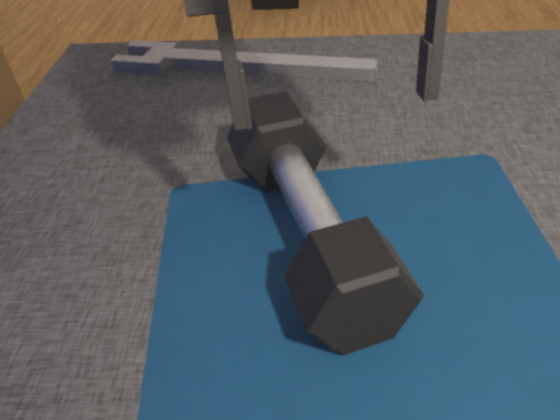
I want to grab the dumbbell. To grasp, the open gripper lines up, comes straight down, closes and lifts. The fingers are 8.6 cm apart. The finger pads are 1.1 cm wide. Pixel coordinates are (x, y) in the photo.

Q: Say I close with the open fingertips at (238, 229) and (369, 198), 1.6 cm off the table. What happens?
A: It's held firmly, and lifts cleanly.
